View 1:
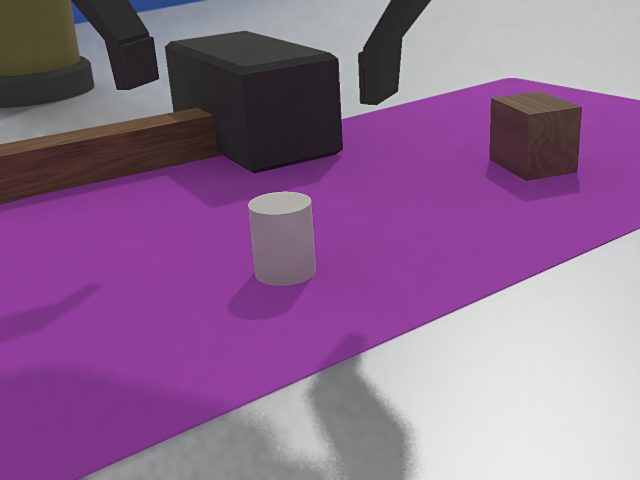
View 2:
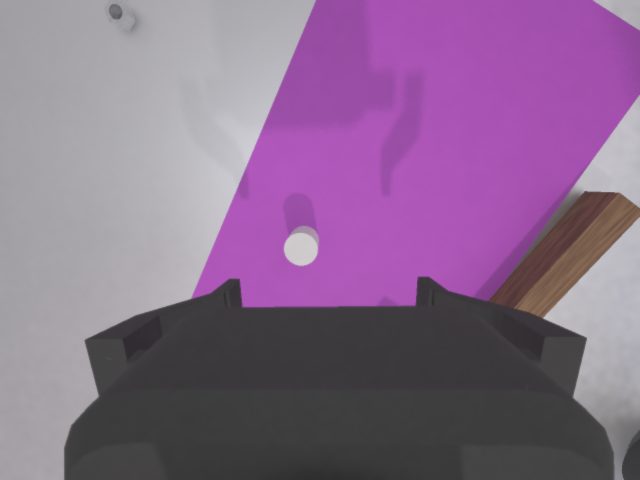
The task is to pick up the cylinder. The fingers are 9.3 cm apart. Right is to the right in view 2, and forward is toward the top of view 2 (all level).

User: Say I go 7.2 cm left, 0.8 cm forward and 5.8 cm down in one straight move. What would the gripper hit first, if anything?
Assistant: The cylinder
